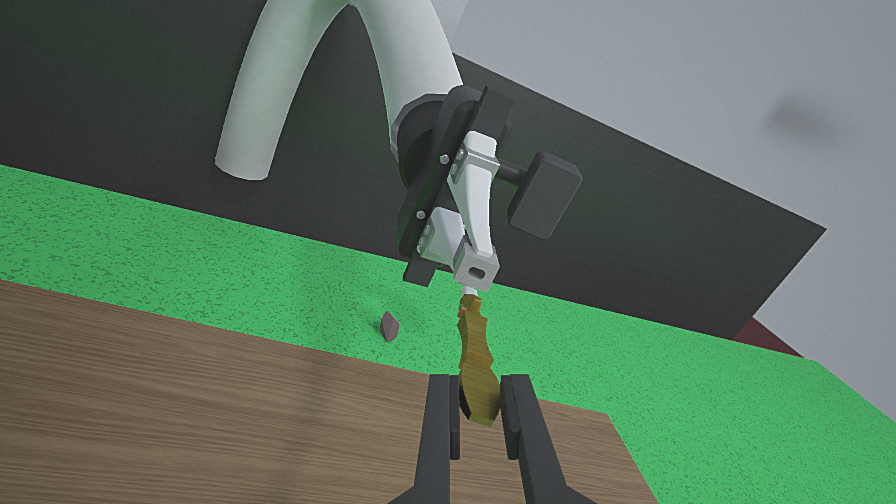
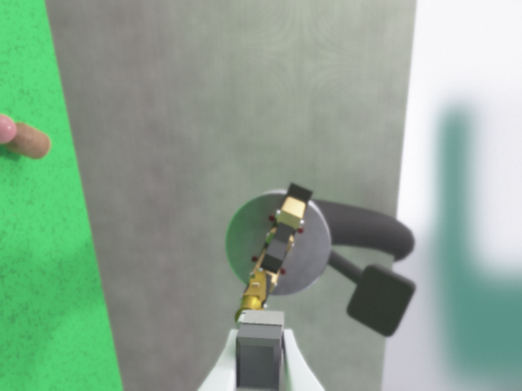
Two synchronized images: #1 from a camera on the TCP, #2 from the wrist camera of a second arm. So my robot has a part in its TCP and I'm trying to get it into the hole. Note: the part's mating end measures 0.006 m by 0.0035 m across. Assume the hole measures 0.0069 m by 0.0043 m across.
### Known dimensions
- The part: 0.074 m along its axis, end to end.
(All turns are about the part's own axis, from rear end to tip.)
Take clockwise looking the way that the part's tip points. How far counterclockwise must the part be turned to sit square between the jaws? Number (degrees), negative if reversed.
22

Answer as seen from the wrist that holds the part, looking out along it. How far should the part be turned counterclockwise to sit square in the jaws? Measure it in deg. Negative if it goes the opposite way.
22

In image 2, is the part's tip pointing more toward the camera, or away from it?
Toward
